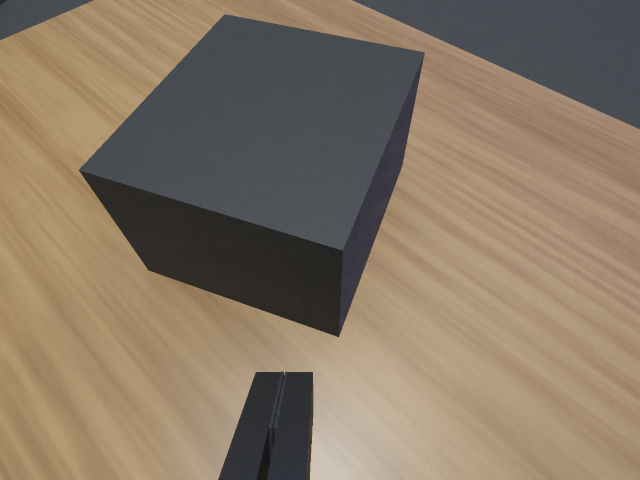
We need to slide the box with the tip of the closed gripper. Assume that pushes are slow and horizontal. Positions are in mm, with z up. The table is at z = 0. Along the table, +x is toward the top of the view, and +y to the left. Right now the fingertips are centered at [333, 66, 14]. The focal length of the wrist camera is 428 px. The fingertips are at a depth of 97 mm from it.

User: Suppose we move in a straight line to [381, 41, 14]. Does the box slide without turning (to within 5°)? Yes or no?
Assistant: No

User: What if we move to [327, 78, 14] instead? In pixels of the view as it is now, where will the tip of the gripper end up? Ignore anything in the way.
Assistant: [227, 416]
